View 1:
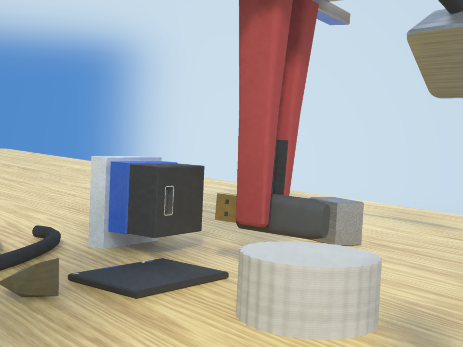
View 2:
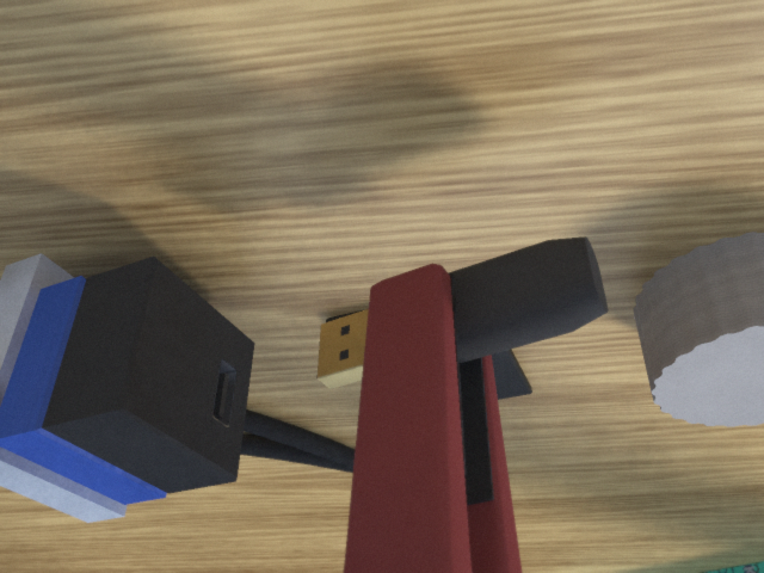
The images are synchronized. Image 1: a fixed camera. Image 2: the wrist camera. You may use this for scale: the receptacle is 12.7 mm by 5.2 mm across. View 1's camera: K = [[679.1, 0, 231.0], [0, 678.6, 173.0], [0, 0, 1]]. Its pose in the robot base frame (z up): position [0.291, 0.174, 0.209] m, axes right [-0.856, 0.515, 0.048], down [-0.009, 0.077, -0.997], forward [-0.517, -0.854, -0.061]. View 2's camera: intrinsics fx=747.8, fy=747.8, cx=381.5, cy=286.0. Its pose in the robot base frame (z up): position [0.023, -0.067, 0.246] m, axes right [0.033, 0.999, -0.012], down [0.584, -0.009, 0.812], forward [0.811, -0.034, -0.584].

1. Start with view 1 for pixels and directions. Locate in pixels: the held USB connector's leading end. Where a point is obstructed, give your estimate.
(218, 206)
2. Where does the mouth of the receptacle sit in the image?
(168, 200)
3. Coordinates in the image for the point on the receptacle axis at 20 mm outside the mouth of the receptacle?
(203, 205)
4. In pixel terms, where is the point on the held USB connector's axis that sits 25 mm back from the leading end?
(268, 213)
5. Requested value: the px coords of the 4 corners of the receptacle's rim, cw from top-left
(165, 187), (173, 186), (172, 214), (164, 215)
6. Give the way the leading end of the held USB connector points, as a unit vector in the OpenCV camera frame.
[-0.85, -0.09, 0.52]
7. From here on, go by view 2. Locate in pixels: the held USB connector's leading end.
(324, 356)
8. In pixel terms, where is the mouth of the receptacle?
(224, 392)
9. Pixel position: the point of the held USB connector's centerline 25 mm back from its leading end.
(447, 319)
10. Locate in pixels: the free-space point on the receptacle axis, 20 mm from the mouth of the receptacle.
(311, 372)
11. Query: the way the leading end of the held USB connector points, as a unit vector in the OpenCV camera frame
[-0.87, 0.29, 0.39]
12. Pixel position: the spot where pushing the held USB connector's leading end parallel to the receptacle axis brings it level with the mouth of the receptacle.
(213, 383)
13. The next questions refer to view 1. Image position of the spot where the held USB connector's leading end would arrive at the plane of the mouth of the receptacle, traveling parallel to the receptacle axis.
(174, 200)
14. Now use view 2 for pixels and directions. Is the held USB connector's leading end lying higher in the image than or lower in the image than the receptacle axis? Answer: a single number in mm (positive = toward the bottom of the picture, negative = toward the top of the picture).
-2
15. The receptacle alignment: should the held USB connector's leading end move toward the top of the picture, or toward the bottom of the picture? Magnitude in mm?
2 mm down
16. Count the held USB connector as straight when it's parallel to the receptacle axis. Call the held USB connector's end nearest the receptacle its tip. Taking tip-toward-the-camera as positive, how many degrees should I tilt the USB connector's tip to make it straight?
2.5 degrees
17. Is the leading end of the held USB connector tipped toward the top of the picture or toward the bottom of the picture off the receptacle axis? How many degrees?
3.1 degrees down
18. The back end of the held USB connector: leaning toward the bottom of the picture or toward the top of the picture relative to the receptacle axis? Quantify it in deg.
3.1 degrees up
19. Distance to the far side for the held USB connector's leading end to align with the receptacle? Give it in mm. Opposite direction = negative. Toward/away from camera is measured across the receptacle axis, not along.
3
